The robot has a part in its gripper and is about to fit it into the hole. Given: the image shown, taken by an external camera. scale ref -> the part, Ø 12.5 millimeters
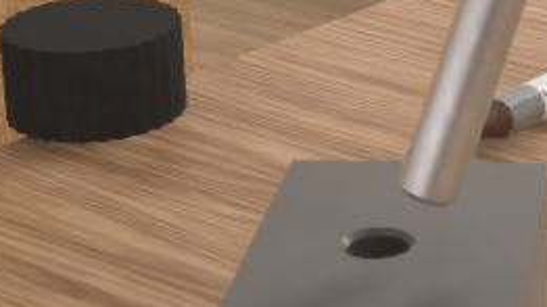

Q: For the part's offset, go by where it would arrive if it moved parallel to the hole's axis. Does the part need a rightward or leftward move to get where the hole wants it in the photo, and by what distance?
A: Leftward, 10 mm

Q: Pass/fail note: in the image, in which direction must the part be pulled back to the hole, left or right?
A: Left

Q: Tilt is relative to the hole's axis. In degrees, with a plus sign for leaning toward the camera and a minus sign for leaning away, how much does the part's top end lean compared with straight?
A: -5°

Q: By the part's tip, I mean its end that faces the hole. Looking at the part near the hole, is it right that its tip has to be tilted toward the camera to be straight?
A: No

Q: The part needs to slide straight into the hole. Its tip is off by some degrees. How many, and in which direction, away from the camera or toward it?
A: 5 degrees, toward the camera.

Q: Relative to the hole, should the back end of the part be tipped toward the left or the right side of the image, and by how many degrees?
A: Toward the left side, 20 degrees

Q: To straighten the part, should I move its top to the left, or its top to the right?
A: Top to the left

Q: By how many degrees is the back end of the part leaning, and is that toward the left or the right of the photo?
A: 20°, toward the right.

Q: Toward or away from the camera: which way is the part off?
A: Toward the camera

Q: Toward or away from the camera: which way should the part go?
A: Away from the camera
